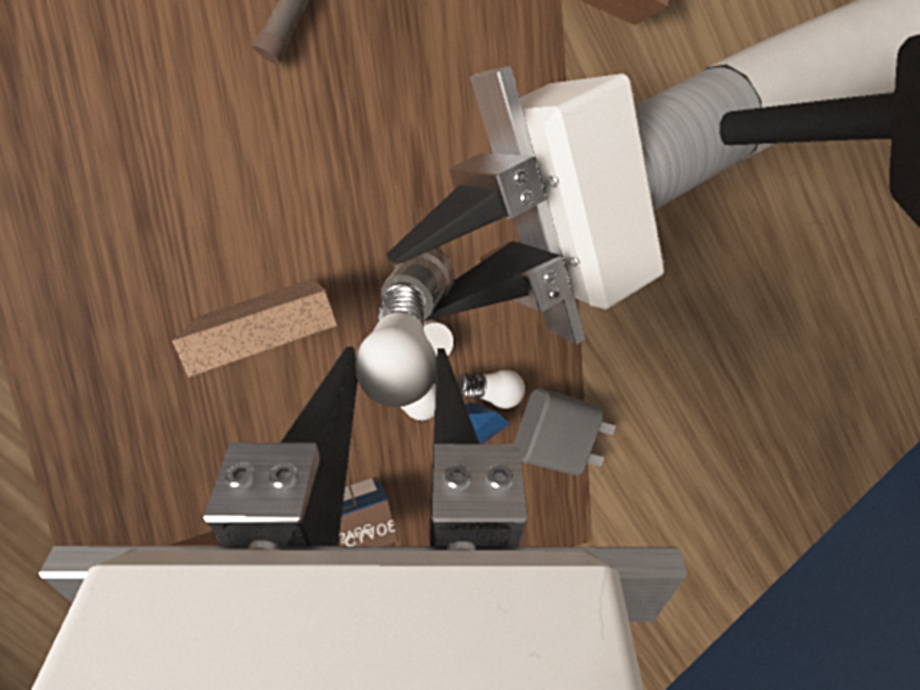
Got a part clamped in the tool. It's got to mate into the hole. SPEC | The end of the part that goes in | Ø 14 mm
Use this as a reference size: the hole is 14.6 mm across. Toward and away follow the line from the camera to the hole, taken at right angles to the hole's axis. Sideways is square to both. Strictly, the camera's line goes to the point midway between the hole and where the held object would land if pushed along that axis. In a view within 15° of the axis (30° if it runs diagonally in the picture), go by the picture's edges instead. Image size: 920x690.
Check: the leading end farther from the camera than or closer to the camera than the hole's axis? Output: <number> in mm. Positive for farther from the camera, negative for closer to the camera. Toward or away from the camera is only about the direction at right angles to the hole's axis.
-18
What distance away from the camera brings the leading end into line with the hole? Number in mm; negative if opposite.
18
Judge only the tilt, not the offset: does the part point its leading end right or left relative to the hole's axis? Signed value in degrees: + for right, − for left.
-18
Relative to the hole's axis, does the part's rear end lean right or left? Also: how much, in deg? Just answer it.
18° right
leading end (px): (403, 300)
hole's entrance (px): (407, 299)
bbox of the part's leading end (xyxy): [382, 283, 424, 316]
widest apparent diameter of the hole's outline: 39 px
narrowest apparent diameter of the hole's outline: 31 px
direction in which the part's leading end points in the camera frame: [-0.01, -0.69, 0.72]
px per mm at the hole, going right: 2.7
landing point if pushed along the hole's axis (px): (428, 264)
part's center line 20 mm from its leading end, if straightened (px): (378, 335)
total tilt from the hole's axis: 18°
